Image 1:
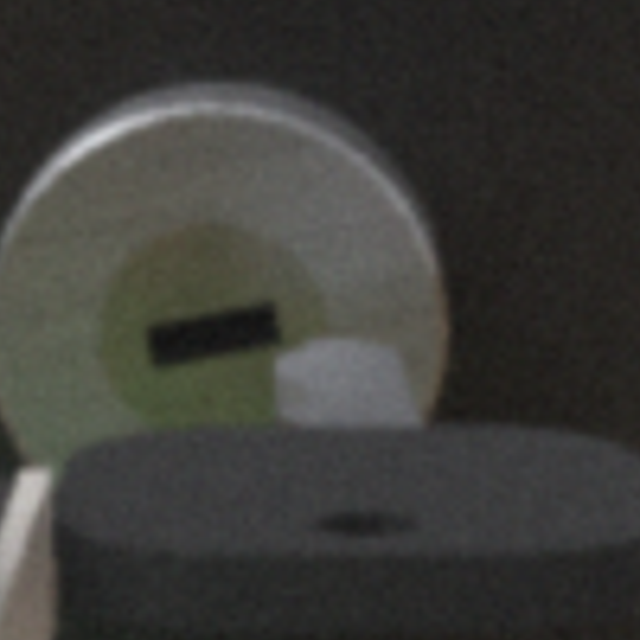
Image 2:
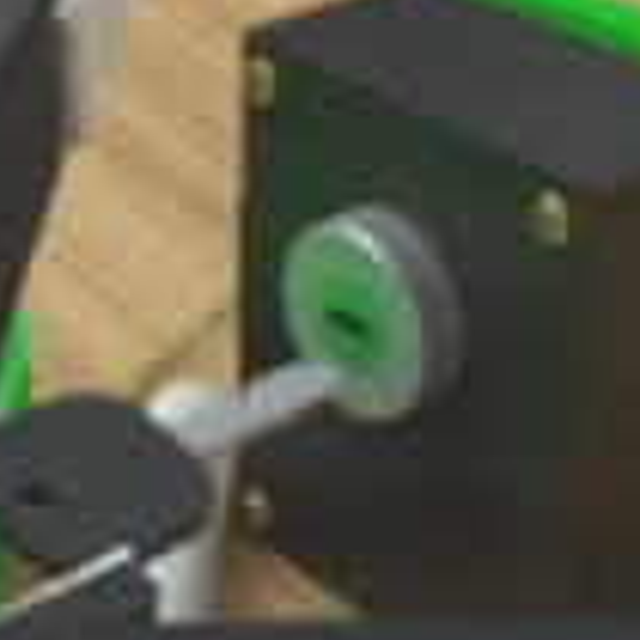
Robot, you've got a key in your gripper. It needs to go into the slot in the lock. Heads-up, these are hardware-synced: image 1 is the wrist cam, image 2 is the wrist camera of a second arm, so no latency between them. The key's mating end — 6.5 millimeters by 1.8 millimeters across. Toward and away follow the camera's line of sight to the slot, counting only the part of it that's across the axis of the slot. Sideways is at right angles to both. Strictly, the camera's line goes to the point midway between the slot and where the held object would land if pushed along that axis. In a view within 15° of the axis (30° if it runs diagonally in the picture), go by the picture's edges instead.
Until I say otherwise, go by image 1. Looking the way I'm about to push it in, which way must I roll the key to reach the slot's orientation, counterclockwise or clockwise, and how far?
Counterclockwise, 12°.
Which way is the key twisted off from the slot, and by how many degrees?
Clockwise, 12°
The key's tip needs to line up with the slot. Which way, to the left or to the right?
left
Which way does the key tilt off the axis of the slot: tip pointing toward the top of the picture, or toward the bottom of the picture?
down
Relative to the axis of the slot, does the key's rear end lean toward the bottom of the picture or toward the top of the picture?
up
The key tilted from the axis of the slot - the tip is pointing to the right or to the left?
left
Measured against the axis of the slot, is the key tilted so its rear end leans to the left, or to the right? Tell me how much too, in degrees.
right, 3°
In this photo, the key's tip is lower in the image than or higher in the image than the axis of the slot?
higher
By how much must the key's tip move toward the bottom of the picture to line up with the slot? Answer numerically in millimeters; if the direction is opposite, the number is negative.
1
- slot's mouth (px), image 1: [213, 335]
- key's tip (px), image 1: [329, 356]
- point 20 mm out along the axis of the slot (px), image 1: [192, 434]
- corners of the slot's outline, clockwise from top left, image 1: [143, 326], [273, 300], [283, 344], [153, 370]
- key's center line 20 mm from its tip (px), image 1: [344, 433]
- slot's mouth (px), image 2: [349, 323]
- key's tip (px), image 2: [331, 370]
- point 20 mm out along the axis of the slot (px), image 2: [223, 381]
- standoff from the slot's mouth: 9 mm
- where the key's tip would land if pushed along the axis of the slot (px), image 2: [384, 345]
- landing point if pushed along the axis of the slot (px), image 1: [331, 317]
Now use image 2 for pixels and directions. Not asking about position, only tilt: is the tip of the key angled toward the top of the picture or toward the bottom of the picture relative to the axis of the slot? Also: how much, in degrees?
down, 1°
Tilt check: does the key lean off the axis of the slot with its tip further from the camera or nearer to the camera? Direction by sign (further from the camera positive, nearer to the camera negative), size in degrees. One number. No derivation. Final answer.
5
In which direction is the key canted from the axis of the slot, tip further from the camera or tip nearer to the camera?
further
